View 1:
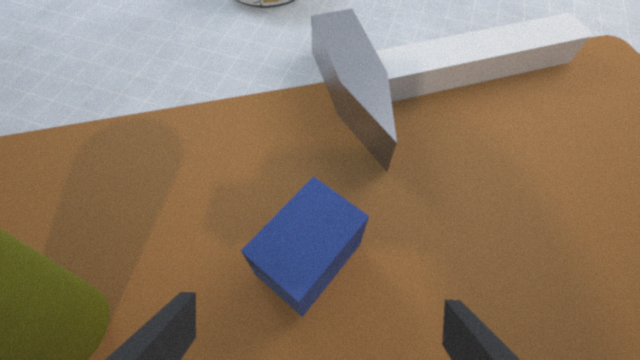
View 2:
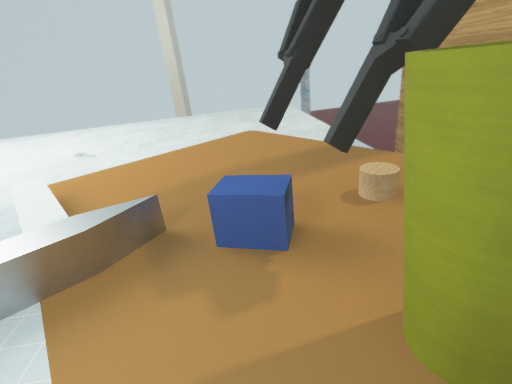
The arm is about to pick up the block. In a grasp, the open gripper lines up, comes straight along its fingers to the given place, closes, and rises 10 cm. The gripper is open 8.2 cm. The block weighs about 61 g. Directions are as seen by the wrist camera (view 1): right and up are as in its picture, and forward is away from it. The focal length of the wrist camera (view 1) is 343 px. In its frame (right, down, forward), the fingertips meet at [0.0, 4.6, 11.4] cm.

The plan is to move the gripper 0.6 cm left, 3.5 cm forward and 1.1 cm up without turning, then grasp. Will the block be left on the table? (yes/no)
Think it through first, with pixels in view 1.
Open fingertips: [210, 258] and [399, 264]
Their height above the table: 3.9 cm
Way in: clear.
The fingers overlap it by 0.6 cm from their tips.
They meet a corner or a slope.
That's too steep for friction to hold.
Answer: yes

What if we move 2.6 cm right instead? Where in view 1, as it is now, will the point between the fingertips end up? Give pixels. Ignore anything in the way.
[399, 319]

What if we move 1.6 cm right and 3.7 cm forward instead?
[356, 284]

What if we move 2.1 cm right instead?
[382, 319]

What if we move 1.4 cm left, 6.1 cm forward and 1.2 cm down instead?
[292, 293]

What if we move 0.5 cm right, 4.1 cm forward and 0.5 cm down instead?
[330, 292]

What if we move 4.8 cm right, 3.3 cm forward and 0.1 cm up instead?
[432, 285]

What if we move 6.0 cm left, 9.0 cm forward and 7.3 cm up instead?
[218, 134]

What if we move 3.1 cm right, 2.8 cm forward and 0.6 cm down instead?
[394, 306]
